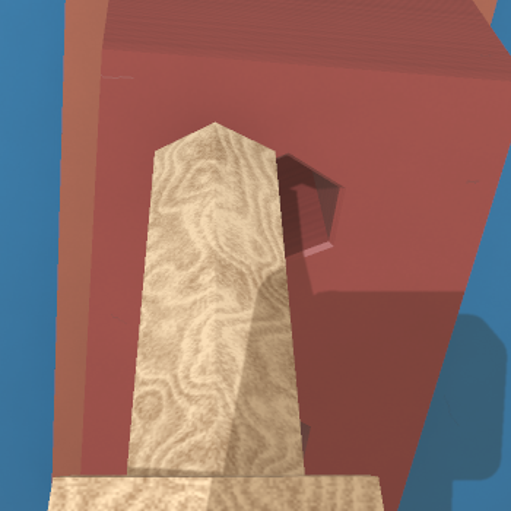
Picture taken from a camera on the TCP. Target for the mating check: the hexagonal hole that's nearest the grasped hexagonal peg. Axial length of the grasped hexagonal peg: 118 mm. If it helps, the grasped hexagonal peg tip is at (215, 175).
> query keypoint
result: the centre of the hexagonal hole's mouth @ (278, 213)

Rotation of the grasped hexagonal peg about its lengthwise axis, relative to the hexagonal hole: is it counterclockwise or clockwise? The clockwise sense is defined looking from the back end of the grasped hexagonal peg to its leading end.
counterclockwise

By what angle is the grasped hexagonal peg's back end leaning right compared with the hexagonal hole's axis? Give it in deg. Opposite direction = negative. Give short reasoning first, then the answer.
Leading end at (215, 175)
50 mm back along its center line: (215, 369)
If it were straight, that would be at (228, 355)
The difference has a component of 14.9 px left
At about 6.59 px/mm, that's 14.9 / 6.59 = 2.3 mm
Its back end leans asin(2.3 / 50) = 3° that way, so its leading end points right
Answer: -3

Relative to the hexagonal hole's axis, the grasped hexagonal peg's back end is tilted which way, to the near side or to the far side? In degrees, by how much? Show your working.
If it were straight, the grasped hexagonal peg would be seen about 33° from end-on
It's seen about 36° from end-on
Its back end leans 36 - 33 = 3° to the far side, so its leading end points to the near side
Answer: 3° to the far side

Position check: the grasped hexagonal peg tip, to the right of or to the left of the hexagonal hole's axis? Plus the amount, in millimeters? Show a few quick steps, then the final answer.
Leading end at (215, 175), hexagonal hole at (278, 213)
Gap along the axis ≈ 7.0 mm
Pushed straight in, it lands at (213, 156)
Its miss has a component of 57.3 px left
Scale that way ≈ 4.88 px/mm
Offset = 57.3 / 4.88 = 11.7 mm
Answer: 11.7 mm left

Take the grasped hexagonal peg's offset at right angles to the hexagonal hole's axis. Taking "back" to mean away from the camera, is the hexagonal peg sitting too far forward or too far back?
too far forward

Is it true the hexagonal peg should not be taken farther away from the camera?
No
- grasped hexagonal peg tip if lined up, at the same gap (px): (281, 233)
